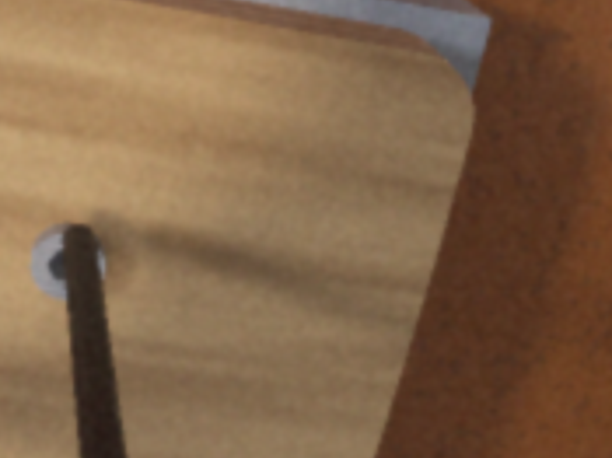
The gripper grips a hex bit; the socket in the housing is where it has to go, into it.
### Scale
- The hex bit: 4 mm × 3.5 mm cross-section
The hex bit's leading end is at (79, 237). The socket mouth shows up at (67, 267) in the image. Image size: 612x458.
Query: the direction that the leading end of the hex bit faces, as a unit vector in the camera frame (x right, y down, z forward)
[-0.11, -0.28, 0.95]
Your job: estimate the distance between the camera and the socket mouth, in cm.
14.6 cm
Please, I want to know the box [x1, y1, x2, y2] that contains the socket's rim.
[48, 250, 86, 283]
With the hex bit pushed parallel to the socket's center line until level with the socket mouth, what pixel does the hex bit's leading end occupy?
(79, 217)
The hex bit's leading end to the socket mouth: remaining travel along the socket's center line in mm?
5.5 mm
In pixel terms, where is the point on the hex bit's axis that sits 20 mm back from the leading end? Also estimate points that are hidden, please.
(88, 327)
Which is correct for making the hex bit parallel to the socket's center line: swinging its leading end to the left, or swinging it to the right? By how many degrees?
3 deg right
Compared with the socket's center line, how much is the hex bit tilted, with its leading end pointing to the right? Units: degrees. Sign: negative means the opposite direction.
-3
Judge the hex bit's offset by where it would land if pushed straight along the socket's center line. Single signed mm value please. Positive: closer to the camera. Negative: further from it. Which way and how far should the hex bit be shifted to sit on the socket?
-6.4
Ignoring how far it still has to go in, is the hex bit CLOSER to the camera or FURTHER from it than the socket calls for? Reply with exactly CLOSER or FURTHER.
CLOSER
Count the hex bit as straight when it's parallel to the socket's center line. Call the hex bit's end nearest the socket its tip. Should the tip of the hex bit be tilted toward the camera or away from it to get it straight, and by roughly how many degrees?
Away from the camera, 2°
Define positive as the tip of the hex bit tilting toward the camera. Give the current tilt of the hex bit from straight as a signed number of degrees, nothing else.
2
